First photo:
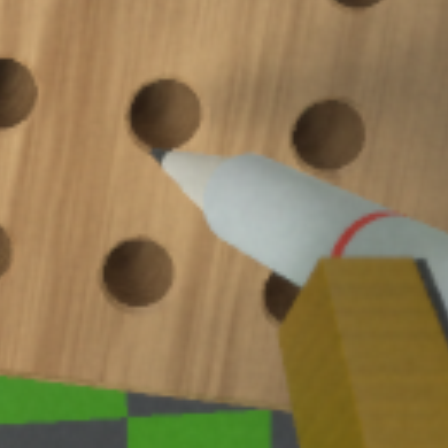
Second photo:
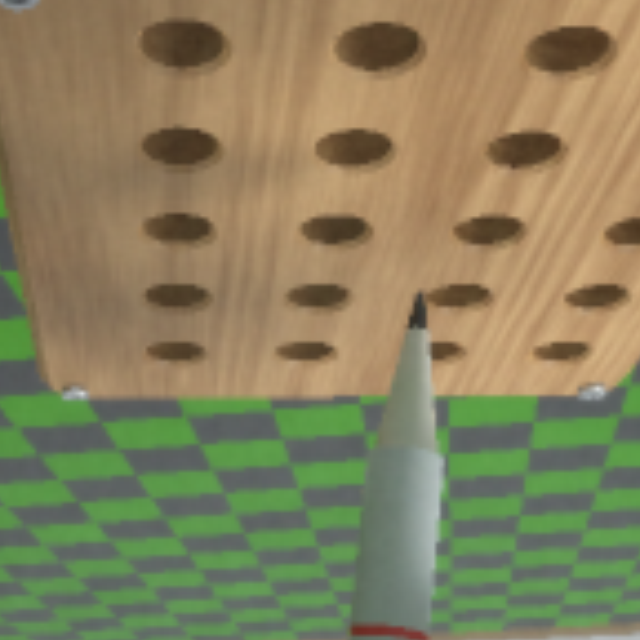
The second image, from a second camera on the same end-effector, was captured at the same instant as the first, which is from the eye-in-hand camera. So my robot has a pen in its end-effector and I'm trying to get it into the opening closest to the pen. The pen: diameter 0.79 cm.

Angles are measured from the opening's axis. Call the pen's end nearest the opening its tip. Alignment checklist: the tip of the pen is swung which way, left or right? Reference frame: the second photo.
right
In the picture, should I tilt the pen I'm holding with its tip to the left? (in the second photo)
Yes
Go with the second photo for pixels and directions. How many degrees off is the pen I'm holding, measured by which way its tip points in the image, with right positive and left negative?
9°
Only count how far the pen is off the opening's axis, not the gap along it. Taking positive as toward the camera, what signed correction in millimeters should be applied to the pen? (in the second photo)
+1 mm
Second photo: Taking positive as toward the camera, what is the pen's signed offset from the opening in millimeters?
-1 mm
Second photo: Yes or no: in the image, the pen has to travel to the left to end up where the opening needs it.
Yes
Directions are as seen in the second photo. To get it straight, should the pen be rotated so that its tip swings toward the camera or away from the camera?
Away from the camera
